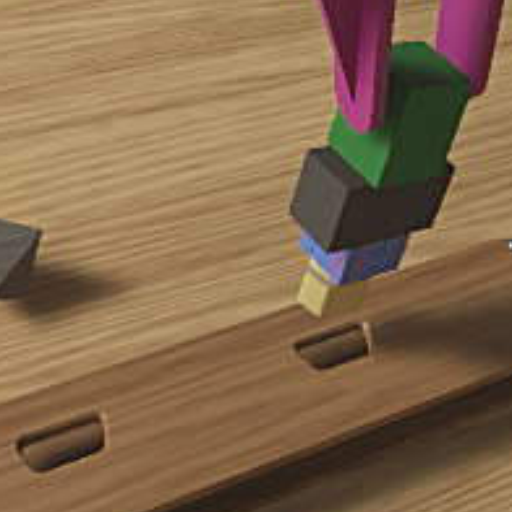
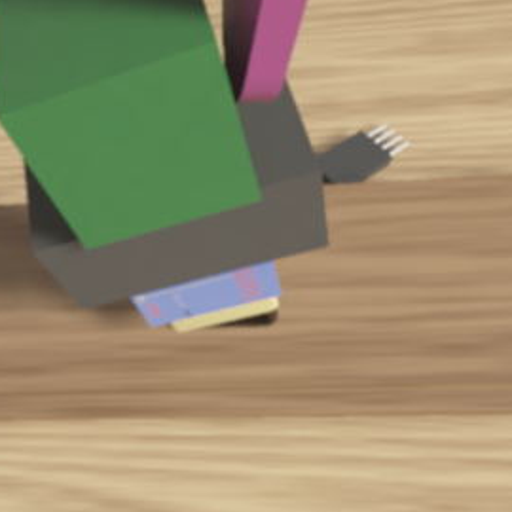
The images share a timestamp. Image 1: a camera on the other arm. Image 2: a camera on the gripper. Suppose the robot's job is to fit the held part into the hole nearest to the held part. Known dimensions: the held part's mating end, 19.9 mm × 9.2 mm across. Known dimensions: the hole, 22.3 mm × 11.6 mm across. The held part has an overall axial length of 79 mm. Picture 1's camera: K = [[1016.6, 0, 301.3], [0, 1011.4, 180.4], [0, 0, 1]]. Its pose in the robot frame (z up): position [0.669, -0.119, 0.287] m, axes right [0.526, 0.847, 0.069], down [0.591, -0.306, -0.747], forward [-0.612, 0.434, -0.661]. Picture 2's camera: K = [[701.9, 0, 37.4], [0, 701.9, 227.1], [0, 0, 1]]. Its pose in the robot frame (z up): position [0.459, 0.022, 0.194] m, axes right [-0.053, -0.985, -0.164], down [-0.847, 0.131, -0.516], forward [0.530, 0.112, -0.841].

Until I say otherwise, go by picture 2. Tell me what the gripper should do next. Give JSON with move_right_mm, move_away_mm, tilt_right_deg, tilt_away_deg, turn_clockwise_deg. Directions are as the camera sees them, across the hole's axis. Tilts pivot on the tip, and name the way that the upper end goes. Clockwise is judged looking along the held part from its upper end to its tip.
{"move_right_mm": -0.9, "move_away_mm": 6.2, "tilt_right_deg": 12, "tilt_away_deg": 5, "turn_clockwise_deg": 7}
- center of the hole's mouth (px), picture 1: [337, 346]
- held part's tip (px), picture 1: [332, 302]
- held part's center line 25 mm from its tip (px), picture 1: [356, 234]
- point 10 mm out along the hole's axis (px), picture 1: [340, 323]
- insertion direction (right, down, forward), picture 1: [-0.07, 0.75, 0.66]
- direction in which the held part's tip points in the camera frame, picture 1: [-0.25, 0.81, 0.54]
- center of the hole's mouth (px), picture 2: [215, 298]
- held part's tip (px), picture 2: [220, 300]
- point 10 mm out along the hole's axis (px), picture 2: [217, 277]
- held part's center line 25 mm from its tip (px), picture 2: [194, 242]
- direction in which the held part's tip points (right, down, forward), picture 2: [0.38, 0.46, 0.80]
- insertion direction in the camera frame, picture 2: [0.16, 0.52, 0.84]
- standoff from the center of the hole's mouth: 0.0125 m
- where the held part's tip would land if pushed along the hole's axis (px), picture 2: [216, 326]
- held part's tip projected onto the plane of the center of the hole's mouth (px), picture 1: [328, 330]

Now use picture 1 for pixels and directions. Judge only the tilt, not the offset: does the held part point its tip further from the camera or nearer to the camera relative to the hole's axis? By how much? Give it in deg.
nearer, 9.0°

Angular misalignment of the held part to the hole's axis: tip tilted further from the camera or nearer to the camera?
nearer

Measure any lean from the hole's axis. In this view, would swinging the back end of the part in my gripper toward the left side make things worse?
No

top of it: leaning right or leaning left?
right
